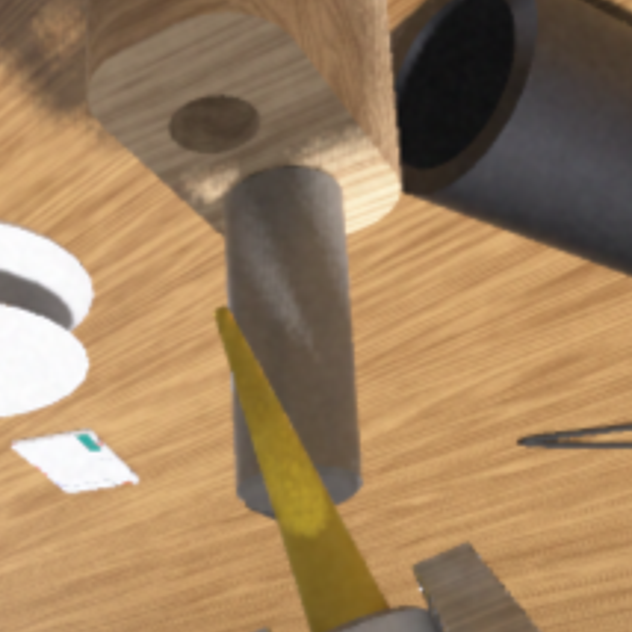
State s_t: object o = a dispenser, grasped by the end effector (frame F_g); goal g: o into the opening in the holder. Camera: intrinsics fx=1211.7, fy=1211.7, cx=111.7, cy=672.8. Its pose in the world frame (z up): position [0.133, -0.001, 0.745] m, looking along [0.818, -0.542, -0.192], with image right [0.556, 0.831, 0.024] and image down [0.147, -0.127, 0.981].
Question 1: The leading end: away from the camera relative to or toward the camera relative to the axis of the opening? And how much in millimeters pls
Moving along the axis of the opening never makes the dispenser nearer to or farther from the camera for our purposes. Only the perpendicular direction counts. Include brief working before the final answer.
Leading end at (220, 310), opening at (214, 125)
Gap along the axis ≈ 30.0 mm
Pushed straight in, it lands at (211, 113)
Its miss has a component of 12.0 px toward the camera
Scale that way ≈ 4.49 px/mm
Offset = 12.0 / 4.49 = 2.7 mm
Final answer: Toward, 2.7 mm
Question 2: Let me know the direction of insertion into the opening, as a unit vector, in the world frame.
[0.00, 0.00, -1.00]
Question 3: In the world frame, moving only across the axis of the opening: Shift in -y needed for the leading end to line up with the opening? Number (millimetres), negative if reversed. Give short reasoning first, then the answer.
Move right ≈ 0.3 mm, along [0.46, 0.89, 0.00]
Move away from the camera ≈ 2.7 mm, along [0.89, -0.46, 0.00]
y: 0.3 × 0.89 + 2.7 × -0.46 = -1.0 mm
Final answer: 1.0
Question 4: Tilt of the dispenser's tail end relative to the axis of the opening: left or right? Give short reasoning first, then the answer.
Leading end at (220, 310)
30 mm back along its center line: (301, 504)
If it were straight, that would be at (230, 522)
The difference has a component of 72.1 px right
At about 7.74 px/mm, that's 72.1 / 7.74 = 9.3 mm
Its tail end leans asin(9.3 / 30) = 18° that way, so its leading end points left
Final answer: Right
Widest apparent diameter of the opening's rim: 92 px
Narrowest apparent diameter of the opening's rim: 58 px
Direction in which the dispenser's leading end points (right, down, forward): [-0.33, -0.91, 0.25]
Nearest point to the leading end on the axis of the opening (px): (223, 319)
